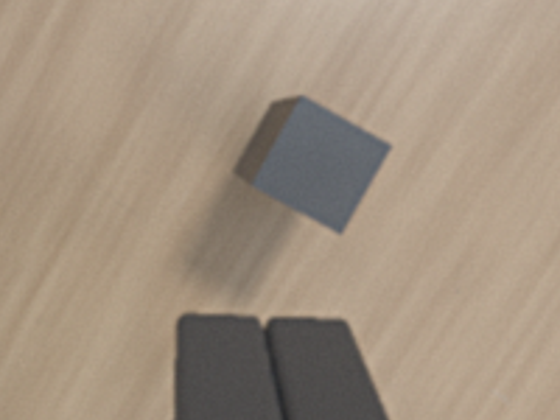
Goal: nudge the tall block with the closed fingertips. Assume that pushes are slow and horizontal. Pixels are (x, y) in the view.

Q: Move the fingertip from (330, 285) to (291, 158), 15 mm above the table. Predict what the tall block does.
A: It slides along with almost no turn.
